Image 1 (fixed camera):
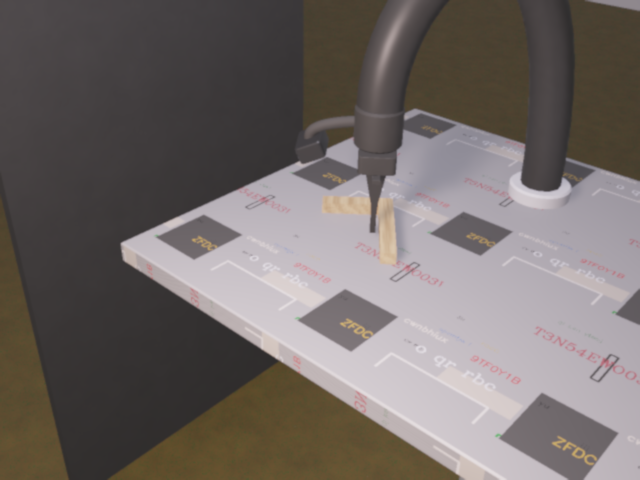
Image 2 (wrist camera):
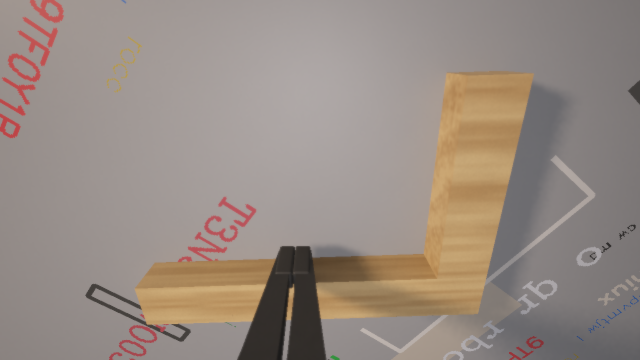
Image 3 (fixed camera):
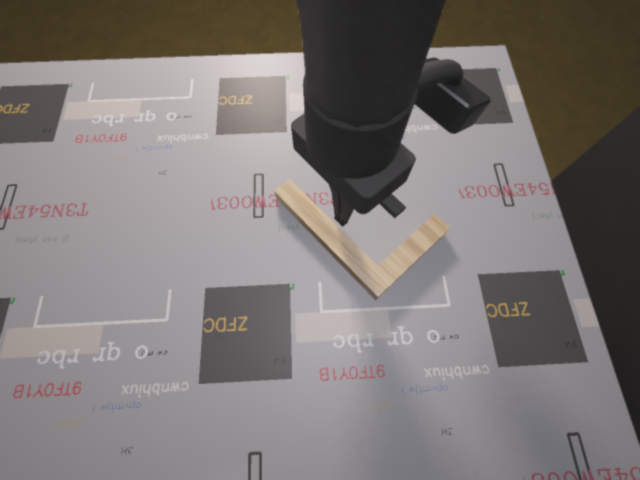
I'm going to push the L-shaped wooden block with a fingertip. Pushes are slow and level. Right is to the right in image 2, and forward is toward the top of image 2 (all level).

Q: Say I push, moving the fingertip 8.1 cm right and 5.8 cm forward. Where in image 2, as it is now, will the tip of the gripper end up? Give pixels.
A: (517, 116)

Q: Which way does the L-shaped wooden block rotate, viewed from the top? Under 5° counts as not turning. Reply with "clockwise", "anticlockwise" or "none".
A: clockwise

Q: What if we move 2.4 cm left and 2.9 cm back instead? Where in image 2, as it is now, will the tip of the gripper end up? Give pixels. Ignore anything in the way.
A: (245, 305)
